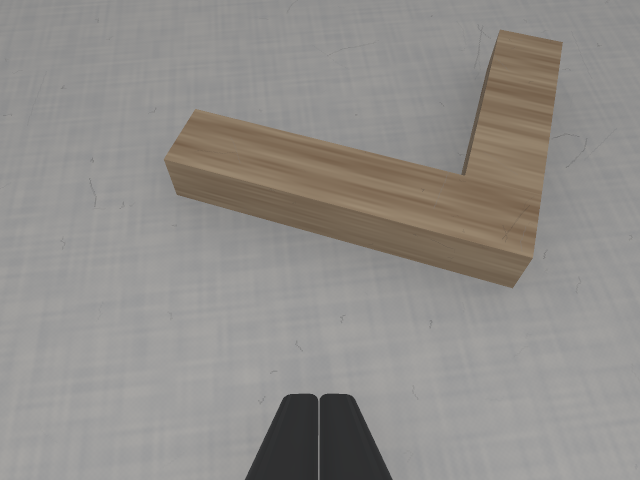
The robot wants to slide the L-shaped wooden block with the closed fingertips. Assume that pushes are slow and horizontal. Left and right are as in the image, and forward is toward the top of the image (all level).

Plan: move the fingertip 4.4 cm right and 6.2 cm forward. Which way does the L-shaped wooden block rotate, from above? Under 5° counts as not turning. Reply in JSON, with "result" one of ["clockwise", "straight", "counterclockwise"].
{"result": "counterclockwise"}

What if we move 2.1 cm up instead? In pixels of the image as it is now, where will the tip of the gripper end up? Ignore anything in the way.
(318, 369)

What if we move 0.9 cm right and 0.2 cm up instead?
(366, 402)

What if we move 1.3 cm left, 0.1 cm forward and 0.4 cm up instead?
(251, 394)

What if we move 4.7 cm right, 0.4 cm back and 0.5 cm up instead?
(579, 421)
